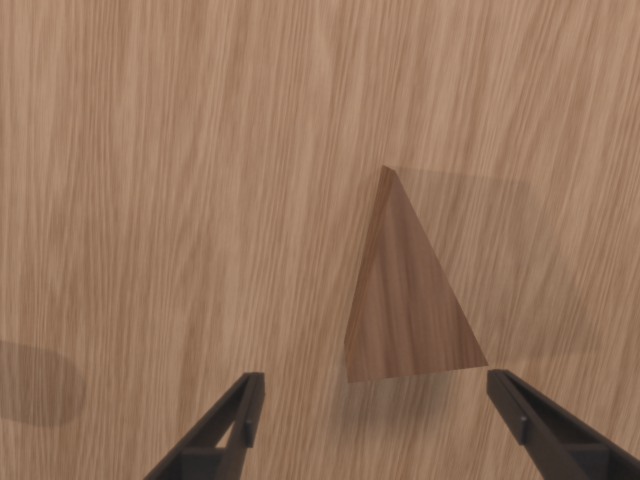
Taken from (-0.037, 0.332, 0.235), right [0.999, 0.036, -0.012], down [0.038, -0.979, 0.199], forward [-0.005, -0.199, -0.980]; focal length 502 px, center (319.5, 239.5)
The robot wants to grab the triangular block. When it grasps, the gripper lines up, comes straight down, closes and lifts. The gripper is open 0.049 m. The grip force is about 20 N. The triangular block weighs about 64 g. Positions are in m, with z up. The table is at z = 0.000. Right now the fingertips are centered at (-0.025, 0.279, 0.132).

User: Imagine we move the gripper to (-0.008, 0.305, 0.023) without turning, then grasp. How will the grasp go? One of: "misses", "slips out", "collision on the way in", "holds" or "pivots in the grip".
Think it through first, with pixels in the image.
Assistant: Open fingertips: (335, 206) and (450, 204)
Their height above the table: 0.023 m
Way in: clear.
The fingers overlap it by 0.021 m from their tips.
Width at the pads: 0.012 m
Once gripped, the pads press on it about 20° from head-on.
Weight: about 64 g
Center of mass: (402, 293), 0.040 m horizontally from the middle of where it's gripped
The pads can hold that.
Answer: holds
